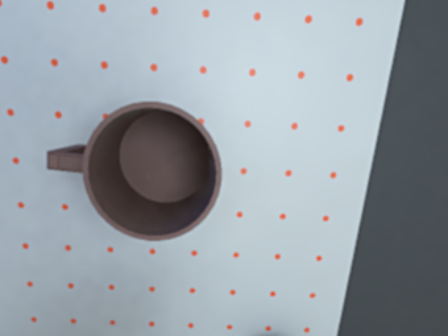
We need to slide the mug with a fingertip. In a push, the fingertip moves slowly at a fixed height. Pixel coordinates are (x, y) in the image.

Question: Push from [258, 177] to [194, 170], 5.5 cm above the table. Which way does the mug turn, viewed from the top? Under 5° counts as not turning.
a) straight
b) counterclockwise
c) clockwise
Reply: a
